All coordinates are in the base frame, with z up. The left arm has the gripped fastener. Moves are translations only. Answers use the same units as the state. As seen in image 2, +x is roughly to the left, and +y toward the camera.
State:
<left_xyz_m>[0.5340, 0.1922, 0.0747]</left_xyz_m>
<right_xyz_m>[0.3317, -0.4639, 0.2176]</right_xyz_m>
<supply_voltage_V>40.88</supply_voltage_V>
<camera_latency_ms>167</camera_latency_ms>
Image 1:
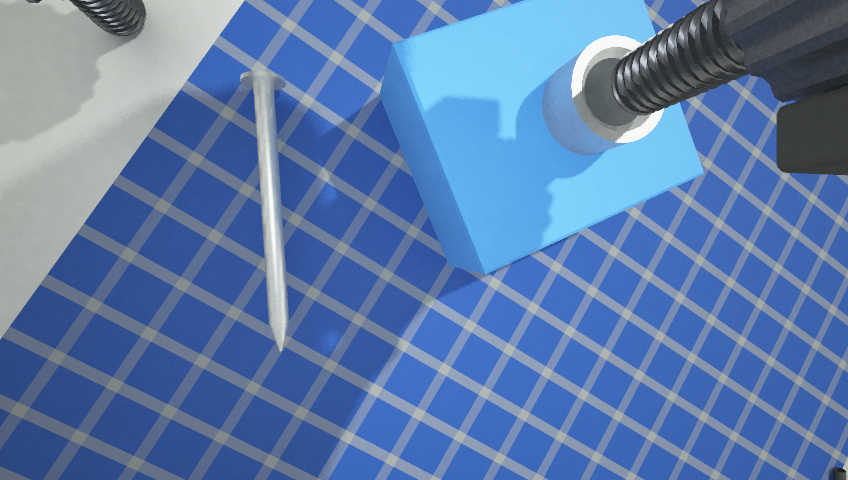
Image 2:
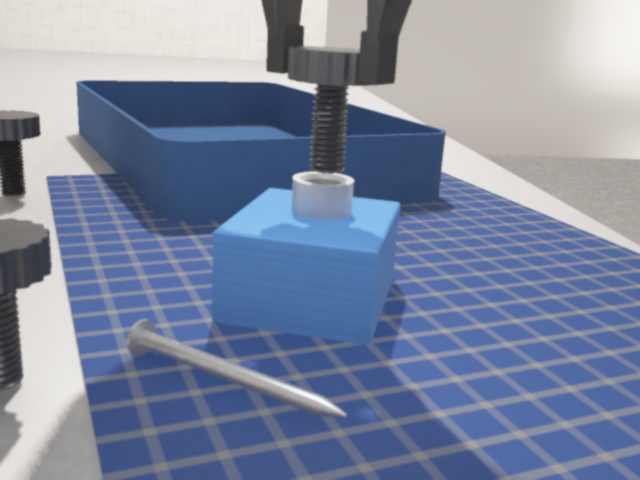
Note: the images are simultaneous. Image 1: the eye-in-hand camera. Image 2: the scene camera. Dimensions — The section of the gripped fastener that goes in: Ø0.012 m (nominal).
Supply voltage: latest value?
40.88 V
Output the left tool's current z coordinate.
0.0747 m
